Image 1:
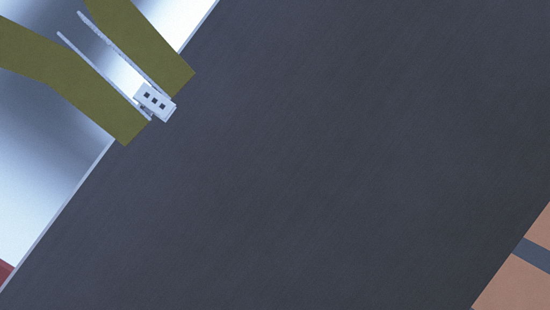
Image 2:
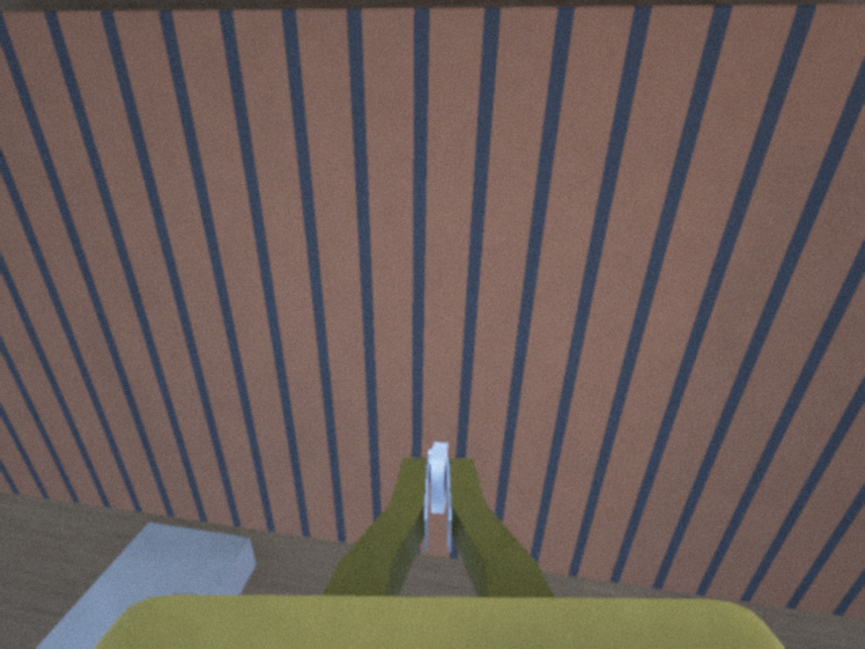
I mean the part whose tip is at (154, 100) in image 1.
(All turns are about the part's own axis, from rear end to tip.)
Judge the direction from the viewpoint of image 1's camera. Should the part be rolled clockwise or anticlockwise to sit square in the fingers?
Clockwise
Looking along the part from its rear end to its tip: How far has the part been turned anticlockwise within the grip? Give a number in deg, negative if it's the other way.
-7
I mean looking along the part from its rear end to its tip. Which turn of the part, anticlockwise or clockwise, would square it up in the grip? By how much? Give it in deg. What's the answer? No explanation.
Anticlockwise, 7 degrees
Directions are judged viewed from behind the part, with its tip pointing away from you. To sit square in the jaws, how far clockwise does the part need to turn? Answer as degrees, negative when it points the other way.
-7
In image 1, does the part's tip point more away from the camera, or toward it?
Toward
